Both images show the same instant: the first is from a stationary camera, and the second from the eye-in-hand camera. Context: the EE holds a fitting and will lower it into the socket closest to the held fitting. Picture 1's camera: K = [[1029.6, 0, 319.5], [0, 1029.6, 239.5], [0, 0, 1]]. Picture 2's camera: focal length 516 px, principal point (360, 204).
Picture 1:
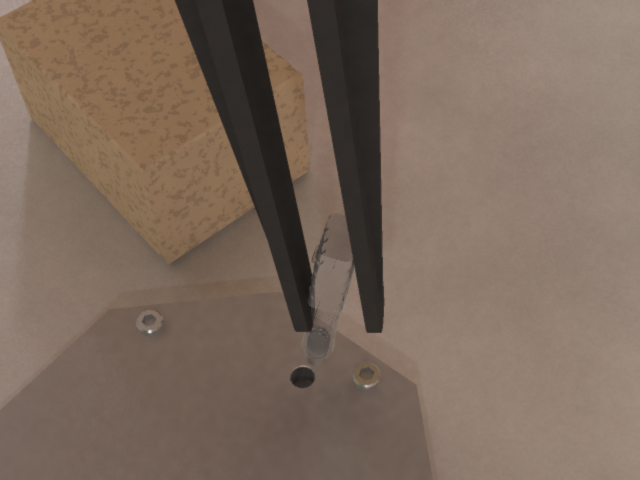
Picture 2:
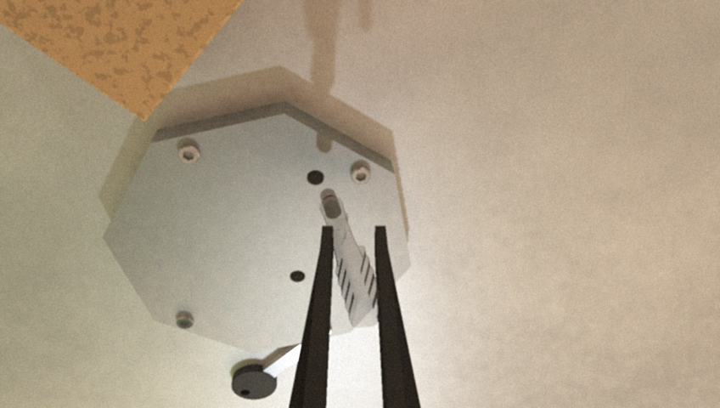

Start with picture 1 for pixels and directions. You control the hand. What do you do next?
Tilt the fitting's tail end 8° left and 4° farther from the camera, pivoting on its tip. Move the fitting 3.0 mm left and 0.7 mm farther from the camera. Then push it straight in.
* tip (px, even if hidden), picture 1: (315, 357)
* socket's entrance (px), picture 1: (302, 376)
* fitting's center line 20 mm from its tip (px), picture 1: (325, 309)
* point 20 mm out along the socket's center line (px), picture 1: (296, 326)
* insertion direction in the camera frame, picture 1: [0.04, 0.59, 0.81]
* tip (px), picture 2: (327, 193)
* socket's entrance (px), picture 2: (315, 177)
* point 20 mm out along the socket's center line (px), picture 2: (317, 217)
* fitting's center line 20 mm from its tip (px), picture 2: (342, 239)
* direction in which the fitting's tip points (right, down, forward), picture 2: [-0.24, -0.59, 0.77]
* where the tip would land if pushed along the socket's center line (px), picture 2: (325, 177)
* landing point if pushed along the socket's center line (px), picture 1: (317, 378)

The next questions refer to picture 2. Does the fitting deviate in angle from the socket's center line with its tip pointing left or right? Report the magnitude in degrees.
8° left

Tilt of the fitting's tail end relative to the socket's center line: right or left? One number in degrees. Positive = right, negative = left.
8
